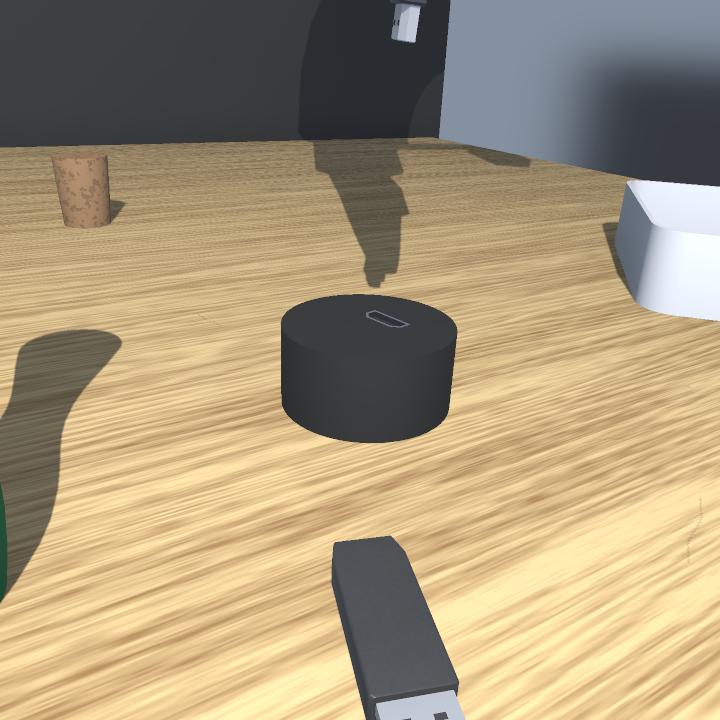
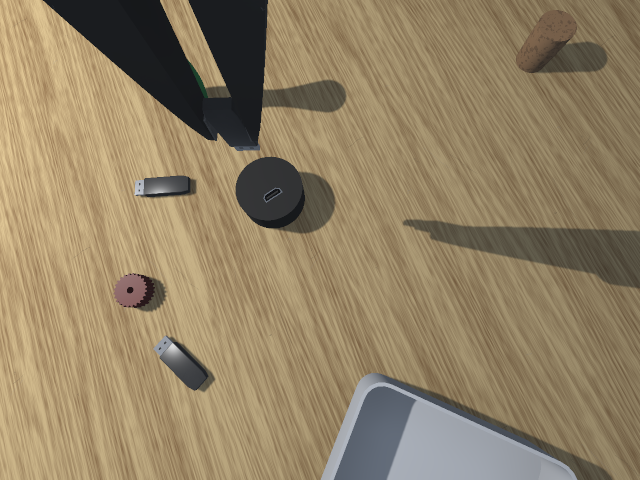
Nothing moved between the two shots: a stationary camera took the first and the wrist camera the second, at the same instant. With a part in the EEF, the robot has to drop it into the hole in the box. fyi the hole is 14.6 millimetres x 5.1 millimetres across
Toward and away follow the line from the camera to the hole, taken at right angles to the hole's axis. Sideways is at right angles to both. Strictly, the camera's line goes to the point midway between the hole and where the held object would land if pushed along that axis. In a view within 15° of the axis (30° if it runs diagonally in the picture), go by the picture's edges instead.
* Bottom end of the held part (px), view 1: (402, 40)
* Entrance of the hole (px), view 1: (385, 319)
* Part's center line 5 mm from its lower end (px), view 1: (404, 20)
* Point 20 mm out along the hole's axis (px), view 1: (388, 260)
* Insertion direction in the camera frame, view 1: [-0.05, 0.91, 0.41]
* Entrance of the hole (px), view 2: (272, 194)
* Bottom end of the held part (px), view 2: (248, 147)
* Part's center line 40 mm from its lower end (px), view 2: (224, 114)
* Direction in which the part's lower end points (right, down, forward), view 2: [0.08, 0.13, 0.99]
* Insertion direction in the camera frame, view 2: [0.03, 0.21, 0.98]
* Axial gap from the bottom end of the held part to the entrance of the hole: 82.5 mm
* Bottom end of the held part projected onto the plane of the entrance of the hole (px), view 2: (272, 194)
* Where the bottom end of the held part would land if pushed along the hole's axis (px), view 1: (385, 319)

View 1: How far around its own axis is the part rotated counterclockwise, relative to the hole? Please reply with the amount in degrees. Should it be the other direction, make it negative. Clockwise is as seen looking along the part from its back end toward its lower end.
-35
